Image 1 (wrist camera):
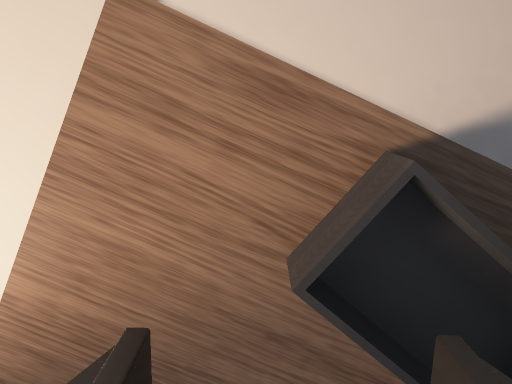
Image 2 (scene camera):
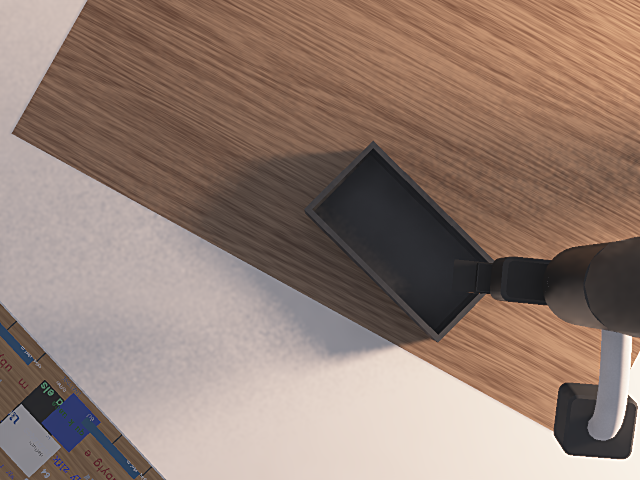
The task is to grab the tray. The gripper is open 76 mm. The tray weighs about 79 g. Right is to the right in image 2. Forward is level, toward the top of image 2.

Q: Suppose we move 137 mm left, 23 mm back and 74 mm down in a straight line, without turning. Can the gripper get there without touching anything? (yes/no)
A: no
